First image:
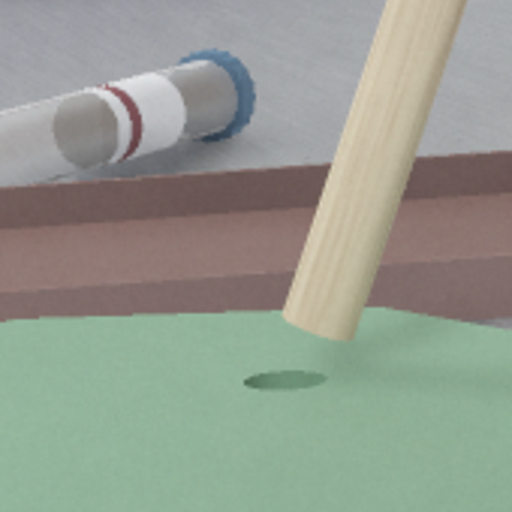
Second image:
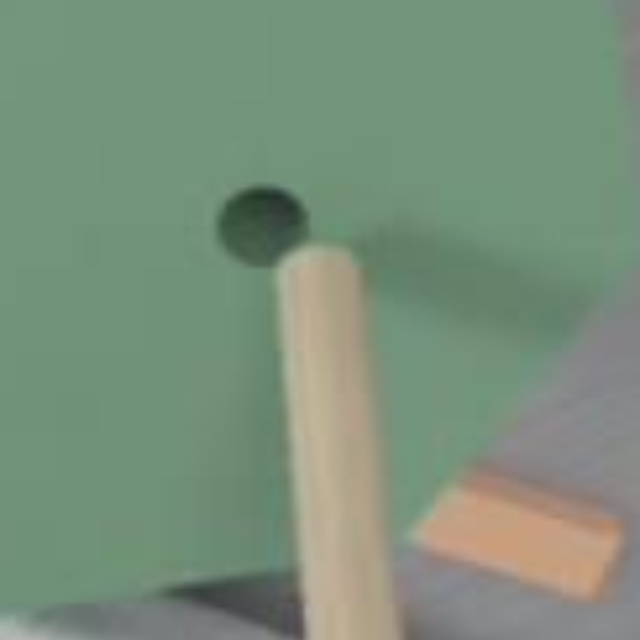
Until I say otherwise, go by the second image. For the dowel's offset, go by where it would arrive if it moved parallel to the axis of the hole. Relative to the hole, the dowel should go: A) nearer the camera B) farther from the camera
A

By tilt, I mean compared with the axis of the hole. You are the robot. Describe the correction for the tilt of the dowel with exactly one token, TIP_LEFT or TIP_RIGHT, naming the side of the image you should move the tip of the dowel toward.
TIP_RIGHT

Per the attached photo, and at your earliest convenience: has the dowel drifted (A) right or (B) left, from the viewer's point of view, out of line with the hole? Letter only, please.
A

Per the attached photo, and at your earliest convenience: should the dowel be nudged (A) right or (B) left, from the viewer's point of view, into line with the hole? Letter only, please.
B

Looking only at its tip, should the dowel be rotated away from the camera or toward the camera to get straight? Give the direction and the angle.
Away from the camera, 20.4°

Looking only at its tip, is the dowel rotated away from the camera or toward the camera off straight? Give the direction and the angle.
Toward the camera, 20.4°
